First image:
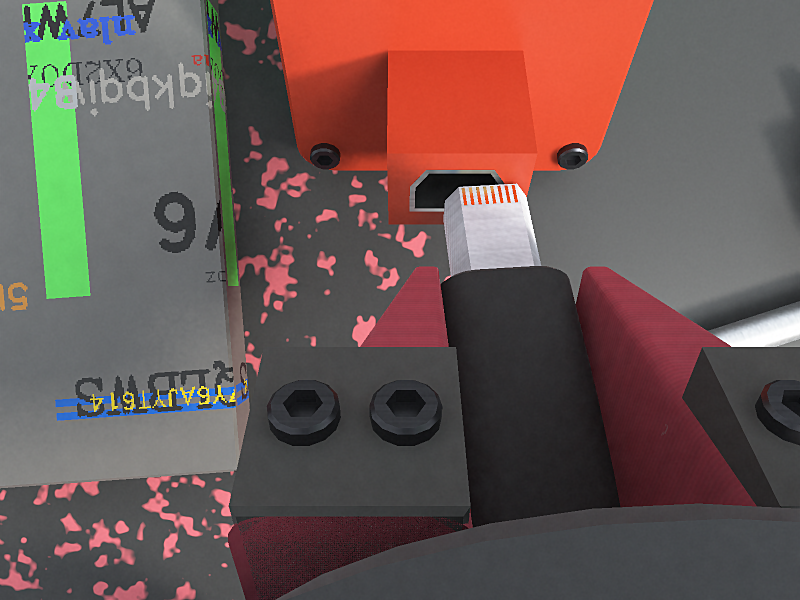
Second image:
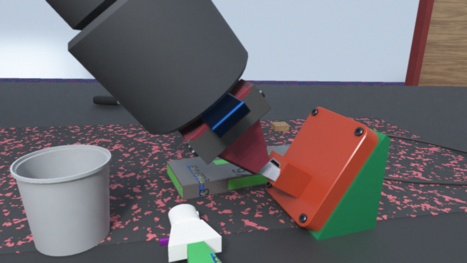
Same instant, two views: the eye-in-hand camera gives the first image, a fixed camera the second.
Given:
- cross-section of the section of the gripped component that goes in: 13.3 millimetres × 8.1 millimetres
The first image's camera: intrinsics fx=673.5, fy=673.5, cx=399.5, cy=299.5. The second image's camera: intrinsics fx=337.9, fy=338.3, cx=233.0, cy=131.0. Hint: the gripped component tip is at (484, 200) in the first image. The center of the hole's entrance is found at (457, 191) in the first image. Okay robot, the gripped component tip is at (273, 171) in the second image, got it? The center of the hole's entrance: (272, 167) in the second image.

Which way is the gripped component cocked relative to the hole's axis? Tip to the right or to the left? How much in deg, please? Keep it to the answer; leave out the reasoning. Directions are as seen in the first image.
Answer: 4° left
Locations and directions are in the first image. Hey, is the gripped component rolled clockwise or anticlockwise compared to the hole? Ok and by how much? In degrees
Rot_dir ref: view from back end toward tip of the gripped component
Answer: 0°
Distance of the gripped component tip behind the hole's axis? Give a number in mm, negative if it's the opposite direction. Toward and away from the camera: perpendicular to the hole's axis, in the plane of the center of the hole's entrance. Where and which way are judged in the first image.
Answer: 2
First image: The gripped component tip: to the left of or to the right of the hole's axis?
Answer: Right
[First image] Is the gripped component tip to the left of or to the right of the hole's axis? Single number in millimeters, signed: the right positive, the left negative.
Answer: 4
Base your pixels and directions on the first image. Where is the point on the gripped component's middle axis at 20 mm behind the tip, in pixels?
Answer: (503, 305)
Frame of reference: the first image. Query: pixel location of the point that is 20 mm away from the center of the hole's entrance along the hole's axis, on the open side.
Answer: (463, 297)
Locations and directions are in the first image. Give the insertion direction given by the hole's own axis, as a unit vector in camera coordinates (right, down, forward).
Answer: [0.00, -0.86, 0.51]
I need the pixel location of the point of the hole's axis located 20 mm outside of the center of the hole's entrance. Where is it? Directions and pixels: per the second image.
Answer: (249, 155)
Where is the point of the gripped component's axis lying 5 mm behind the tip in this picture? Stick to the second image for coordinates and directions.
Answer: (268, 168)
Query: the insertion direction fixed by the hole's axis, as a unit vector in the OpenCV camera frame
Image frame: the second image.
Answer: [0.79, 0.44, 0.44]
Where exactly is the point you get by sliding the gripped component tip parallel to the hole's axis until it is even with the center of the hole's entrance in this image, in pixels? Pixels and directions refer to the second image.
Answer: (274, 172)
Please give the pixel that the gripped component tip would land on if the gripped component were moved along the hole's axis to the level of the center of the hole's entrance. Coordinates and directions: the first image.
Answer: (484, 197)
